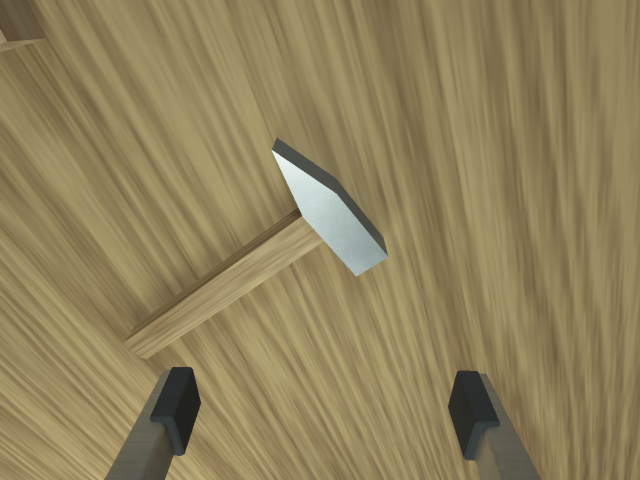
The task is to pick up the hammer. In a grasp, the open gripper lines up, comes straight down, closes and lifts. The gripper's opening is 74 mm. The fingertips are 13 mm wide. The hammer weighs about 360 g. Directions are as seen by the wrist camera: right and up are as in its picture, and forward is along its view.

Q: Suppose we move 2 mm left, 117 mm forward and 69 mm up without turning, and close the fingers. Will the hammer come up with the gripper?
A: Yes

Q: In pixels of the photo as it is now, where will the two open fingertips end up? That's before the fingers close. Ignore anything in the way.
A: (256, 196) and (380, 197)

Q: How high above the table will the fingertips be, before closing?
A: 9 mm

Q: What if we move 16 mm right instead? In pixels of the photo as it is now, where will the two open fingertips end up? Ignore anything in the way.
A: (251, 385) and (505, 388)

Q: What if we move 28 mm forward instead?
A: (221, 356) and (425, 359)

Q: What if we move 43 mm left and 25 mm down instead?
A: (51, 470) and (303, 474)
